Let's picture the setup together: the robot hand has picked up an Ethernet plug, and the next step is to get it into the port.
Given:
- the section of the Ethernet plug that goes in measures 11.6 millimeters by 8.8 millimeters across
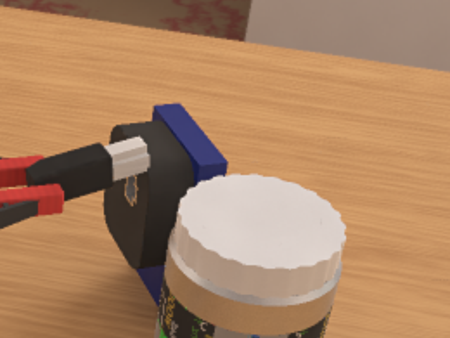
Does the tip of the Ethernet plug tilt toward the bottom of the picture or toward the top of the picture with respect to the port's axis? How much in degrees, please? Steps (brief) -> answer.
Tip at x=143, y=153
30 mm back along its center line: x=69, y=175
If it were straight, that would be at x=66, y=162
The difference has a component of 13.3 px toward the bottom of the picture
At about 2.75 px/mm, that's 13.3 / 2.75 = 4.8 mm
Its tail end leans asin(4.8 / 30) = 9° that way, so its tip points toward the top of the picture
Final answer: 9° up
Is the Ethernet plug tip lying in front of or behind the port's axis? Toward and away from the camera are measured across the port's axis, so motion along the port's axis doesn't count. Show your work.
Tip at x=143, y=153, port at x=130, y=186
Gap along the axis ≈ 1.2 mm
Pushed straight in, it lands at x=146, y=153
Its miss has a component of 19.6 px toward the viewer
Scale that way ≈ 0.94 px/mm
Offset = 19.6 / 0.94 = 20.9 mm
Final answer: in front
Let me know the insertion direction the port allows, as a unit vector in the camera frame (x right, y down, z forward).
[0.96, -0.13, 0.26]
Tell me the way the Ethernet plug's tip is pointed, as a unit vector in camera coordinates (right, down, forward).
[0.93, -0.29, 0.23]
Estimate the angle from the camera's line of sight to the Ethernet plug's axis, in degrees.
70
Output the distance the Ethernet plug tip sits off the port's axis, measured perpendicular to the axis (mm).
24.1
